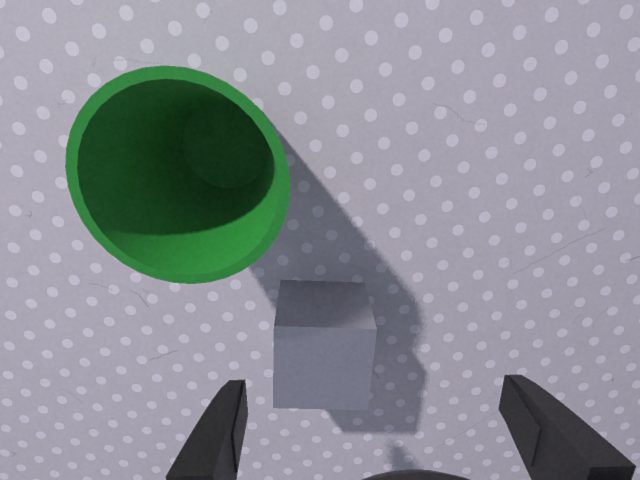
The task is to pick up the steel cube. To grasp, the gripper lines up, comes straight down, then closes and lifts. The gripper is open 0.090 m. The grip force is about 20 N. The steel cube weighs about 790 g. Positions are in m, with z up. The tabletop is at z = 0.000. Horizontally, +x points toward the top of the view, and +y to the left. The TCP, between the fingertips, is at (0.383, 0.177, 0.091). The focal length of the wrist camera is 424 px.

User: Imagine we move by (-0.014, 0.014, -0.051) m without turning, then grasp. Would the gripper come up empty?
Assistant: No.
